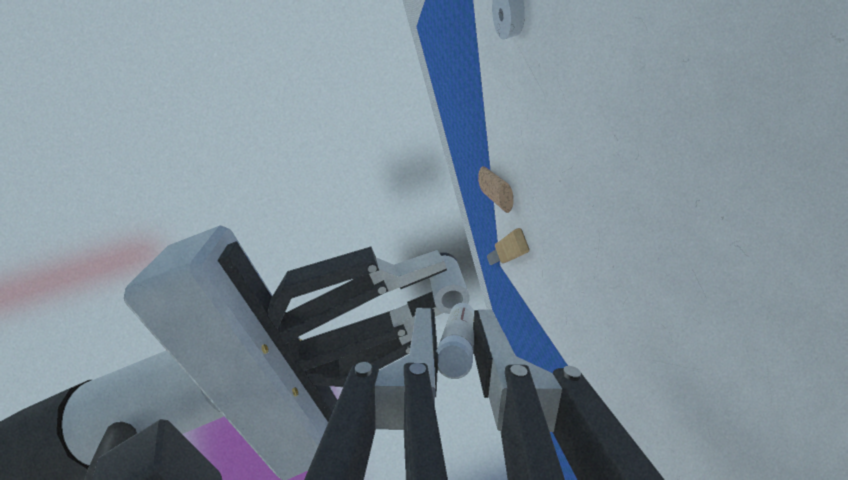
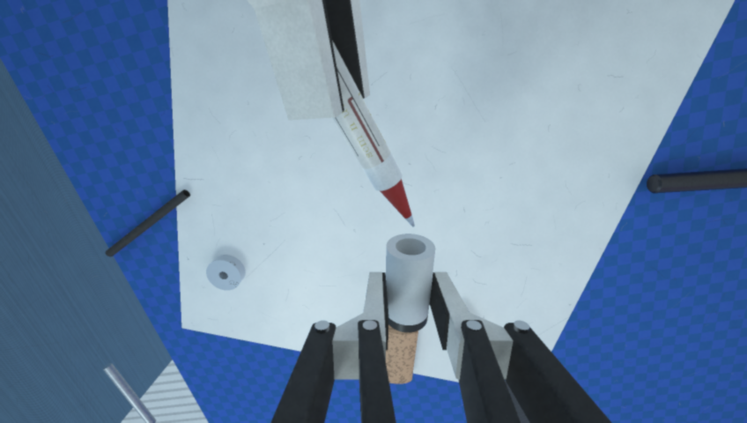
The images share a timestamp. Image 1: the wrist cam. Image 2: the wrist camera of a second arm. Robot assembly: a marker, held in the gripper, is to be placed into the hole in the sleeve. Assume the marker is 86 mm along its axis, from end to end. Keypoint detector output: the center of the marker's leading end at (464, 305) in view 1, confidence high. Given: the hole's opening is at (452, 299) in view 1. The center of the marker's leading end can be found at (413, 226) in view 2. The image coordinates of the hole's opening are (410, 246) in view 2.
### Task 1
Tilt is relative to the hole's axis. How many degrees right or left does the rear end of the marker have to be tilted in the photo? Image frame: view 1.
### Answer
6° right.
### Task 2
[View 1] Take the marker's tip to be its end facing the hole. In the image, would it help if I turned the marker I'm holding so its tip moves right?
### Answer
No
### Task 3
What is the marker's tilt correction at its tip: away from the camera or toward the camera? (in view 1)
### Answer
The tip needs 28° toward the camera.
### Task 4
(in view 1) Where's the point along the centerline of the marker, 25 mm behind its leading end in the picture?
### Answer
(462, 315)
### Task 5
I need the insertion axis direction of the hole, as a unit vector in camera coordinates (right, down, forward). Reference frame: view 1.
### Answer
[-0.09, -0.44, 0.89]
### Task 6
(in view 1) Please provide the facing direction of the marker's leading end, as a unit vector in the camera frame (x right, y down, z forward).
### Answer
[0.16, -0.02, 0.99]
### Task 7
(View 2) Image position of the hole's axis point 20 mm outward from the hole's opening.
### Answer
(413, 201)
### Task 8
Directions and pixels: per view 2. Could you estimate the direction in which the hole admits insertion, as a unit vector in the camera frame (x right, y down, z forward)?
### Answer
[0.00, 0.89, 0.46]
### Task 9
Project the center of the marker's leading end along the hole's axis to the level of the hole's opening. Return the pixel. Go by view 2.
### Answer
(412, 238)
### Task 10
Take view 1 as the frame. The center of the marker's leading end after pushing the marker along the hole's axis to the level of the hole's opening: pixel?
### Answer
(462, 298)
